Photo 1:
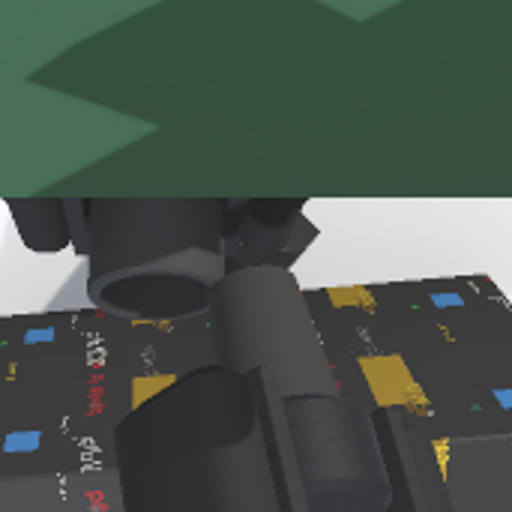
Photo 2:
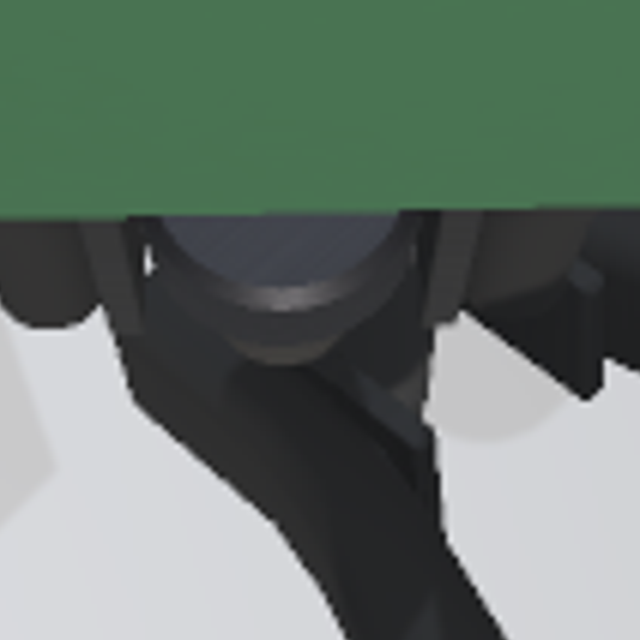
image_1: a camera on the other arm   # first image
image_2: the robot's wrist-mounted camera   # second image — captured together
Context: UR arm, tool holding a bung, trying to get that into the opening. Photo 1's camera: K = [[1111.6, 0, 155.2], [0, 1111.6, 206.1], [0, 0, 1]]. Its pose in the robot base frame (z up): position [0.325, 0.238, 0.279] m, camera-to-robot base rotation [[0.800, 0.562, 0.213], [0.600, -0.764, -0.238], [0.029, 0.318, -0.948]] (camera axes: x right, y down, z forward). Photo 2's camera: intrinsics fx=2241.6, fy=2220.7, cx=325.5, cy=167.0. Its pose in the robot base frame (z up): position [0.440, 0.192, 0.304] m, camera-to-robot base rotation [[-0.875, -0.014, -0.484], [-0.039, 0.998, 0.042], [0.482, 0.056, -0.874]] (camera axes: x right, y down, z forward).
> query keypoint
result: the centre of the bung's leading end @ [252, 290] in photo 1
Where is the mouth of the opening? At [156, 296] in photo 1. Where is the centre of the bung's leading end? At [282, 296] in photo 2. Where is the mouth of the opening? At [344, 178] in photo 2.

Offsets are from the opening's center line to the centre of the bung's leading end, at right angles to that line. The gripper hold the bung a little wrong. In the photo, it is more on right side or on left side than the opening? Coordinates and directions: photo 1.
Right side
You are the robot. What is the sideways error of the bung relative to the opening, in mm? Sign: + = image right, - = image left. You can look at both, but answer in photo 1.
+11 mm
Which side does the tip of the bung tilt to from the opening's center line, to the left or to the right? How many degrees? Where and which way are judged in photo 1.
9 degrees left
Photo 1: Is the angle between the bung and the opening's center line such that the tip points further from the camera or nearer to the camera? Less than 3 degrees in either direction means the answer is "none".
Further
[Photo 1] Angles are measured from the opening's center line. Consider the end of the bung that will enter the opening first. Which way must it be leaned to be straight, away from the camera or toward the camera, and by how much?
Toward the camera, 8°
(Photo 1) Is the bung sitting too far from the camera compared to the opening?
No
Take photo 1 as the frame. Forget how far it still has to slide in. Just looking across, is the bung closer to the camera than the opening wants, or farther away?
closer
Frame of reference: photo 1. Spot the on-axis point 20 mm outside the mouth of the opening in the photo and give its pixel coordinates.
[158, 469]
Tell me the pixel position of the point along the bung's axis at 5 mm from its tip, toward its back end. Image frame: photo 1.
[261, 329]
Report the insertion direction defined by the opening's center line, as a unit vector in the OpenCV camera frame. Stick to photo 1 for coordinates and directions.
[-0.01, -0.89, 0.46]
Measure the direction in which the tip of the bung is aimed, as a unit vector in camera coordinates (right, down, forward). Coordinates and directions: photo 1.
[-0.15, -0.80, 0.58]
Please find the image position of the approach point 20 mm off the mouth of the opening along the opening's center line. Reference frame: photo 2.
[351, 21]
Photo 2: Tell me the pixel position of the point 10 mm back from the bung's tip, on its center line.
[281, 252]
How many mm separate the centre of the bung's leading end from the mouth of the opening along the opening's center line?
1 mm
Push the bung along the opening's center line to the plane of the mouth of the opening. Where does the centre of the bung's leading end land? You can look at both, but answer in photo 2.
[282, 303]
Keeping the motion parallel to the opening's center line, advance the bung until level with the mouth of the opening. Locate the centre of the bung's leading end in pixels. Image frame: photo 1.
[251, 281]
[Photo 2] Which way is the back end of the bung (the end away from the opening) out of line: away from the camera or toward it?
Toward it
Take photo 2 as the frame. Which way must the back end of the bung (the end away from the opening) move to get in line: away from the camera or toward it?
Away from the camera
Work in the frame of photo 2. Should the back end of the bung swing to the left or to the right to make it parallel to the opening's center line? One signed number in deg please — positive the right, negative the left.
0
